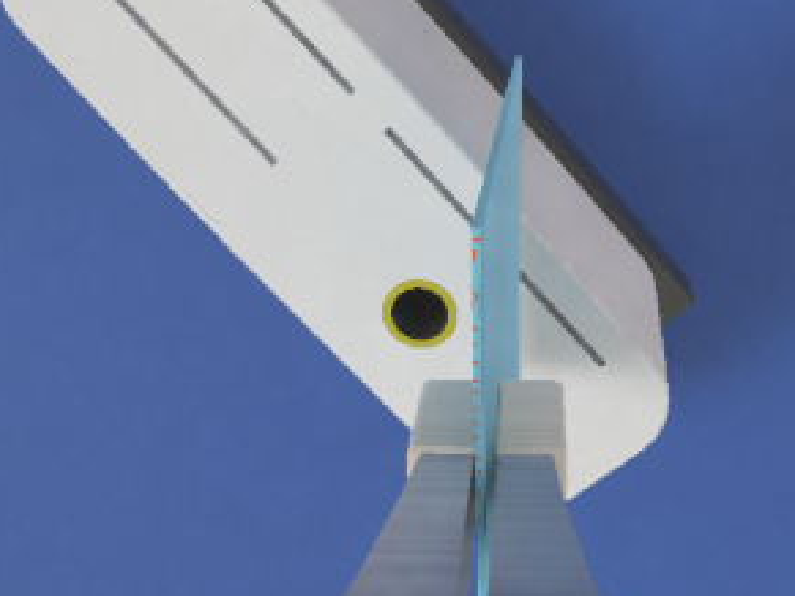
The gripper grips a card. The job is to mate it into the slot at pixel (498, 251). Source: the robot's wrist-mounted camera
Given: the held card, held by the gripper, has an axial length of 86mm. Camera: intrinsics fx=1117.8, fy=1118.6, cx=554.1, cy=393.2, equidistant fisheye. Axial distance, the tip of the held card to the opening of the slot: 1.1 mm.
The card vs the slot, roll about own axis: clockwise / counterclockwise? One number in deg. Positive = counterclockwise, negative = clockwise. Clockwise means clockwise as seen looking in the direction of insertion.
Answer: -41
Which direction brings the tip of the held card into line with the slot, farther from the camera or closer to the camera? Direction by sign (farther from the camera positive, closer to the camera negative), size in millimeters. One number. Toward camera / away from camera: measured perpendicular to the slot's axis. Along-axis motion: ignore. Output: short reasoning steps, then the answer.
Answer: Leading end at (518, 221), slot at (498, 251)
Gap along the axis ≈ 1.1 mm
Pushed straight in, it lands at (518, 218)
Its miss has a component of 35.4 px closer to the camera
Scale that way ≈ 5.71 px/mm
Offset = 35.4 / 5.71 = 6.2 mm
Answer: 6.2
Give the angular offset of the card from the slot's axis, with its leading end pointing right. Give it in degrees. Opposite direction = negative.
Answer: -1
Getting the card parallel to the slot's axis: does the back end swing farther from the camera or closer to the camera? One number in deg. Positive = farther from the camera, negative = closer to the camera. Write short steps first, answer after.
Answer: Leading end at (518, 221)
50 mm back along its center line: (501, 349)
If it were straight, that would be at (492, 362)
The difference has a component of 14.5 px closer to the camera
At about 7.39 px/mm, that's 14.5 / 7.39 = 2.0 mm
Its back end leans asin(2.0 / 50) = 2° that way, so its leading end points farther from the camera
Answer: 2
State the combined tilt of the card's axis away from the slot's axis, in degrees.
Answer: 2
